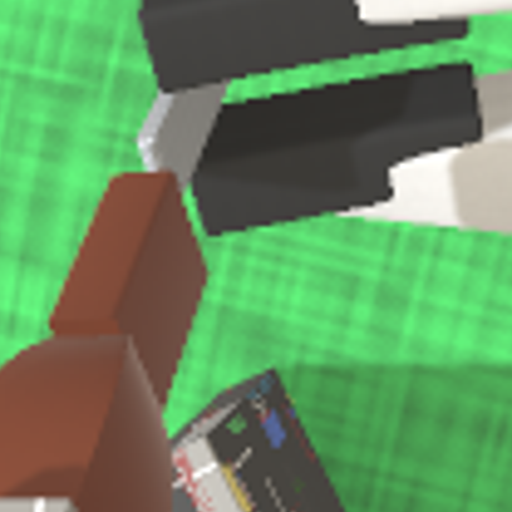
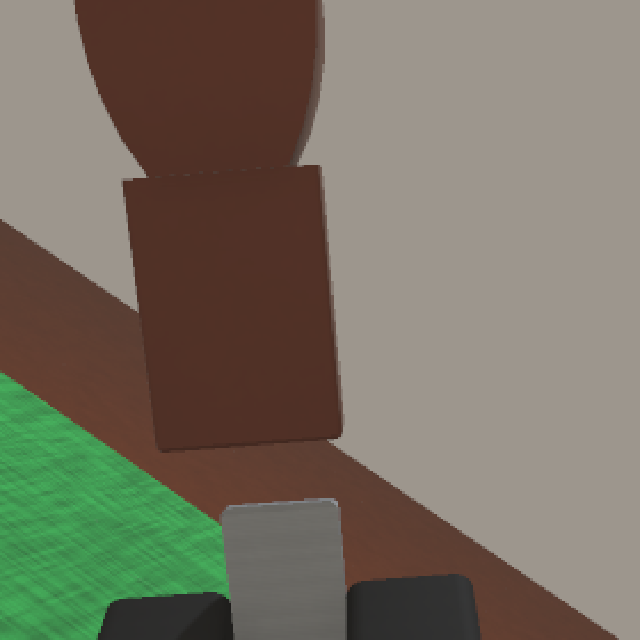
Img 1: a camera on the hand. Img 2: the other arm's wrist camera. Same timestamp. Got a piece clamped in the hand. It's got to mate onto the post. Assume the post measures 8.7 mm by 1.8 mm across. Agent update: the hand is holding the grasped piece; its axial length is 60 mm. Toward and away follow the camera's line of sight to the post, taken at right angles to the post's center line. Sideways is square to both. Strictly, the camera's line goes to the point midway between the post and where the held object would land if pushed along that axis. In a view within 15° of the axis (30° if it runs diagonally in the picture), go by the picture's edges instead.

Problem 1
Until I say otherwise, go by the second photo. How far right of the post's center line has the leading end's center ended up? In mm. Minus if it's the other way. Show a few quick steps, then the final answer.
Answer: Leading end at [253, 439], post at [279, 503]
Gap along the axis ≈ 5.2 mm
Pushed straight on, it lands at [260, 509]
Its miss has a component of 19.3 px left
Scale that way ≈ 13.66 px/mm
Offset = 19.3 / 13.66 = 1.4 mm
Answer: -1.4
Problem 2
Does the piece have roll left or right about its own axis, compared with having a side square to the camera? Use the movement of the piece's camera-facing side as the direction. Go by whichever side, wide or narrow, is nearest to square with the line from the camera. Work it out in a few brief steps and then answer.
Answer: Across its leading end, its midline runs from [162, 446] to [343, 432]
Square to the camera, that would run from [161, 447] to [343, 430]
So it's rolled about 6° left
Answer: Left
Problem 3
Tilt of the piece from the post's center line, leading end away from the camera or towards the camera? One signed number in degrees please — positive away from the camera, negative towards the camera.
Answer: 0
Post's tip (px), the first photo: [155, 178]
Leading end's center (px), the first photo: [162, 225]
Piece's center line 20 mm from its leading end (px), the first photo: [99, 391]
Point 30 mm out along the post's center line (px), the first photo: [57, 428]
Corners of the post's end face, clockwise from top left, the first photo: [140, 146], [149, 146], [171, 209], [162, 210]
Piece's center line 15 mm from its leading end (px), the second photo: [230, 222]
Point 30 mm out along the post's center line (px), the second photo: [235, 70]
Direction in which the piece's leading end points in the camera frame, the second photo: [0.08, 0.96, 0.28]
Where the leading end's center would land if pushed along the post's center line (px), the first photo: [177, 187]
